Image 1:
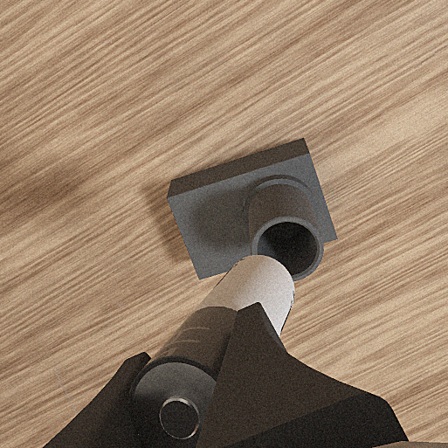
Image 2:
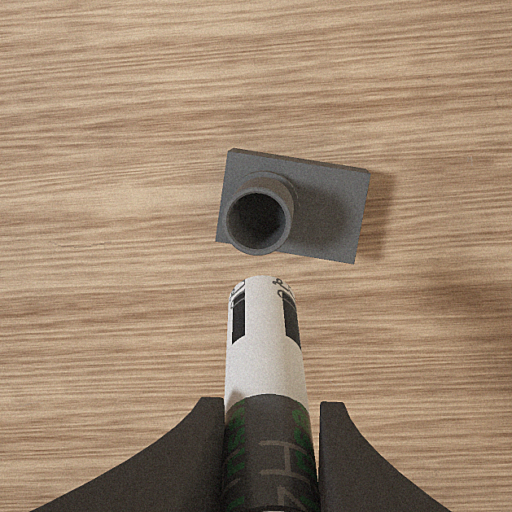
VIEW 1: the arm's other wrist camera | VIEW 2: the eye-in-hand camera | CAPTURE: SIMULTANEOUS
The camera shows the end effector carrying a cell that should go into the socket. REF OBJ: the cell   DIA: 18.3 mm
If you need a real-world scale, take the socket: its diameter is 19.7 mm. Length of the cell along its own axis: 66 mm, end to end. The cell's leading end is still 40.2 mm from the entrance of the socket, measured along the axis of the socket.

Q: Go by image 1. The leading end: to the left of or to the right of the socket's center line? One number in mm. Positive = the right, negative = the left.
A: -9.3
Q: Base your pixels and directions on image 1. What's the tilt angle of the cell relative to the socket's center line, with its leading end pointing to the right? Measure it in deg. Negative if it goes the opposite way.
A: 11
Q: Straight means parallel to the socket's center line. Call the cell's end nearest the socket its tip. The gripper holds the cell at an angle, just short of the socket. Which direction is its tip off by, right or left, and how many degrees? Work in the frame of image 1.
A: Right, 11 degrees
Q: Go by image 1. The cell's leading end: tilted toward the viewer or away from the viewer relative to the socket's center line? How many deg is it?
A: 16° away
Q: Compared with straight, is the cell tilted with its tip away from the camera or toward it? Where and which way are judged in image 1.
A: It's tilted with its tip away from the camera.
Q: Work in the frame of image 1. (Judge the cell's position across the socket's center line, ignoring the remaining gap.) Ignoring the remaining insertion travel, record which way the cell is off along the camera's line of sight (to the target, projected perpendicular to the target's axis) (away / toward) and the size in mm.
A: Toward, 11.5 mm
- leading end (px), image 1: [260, 289]
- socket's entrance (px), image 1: [287, 250]
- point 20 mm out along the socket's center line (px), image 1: [293, 282]
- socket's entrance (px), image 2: [256, 221]
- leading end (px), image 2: [262, 301]
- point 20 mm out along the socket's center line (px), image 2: [251, 235]
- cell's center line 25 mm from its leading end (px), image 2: [264, 369]
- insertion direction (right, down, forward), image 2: [0.07, -0.16, 0.98]
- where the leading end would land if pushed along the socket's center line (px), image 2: [271, 261]
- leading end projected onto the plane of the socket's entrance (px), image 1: [254, 221]
